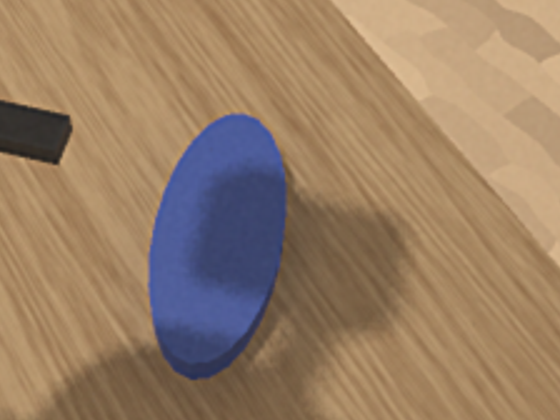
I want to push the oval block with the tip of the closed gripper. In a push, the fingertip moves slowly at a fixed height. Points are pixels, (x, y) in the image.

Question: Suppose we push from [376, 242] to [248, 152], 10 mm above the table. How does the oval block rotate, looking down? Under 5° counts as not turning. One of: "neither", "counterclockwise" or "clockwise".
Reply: counterclockwise
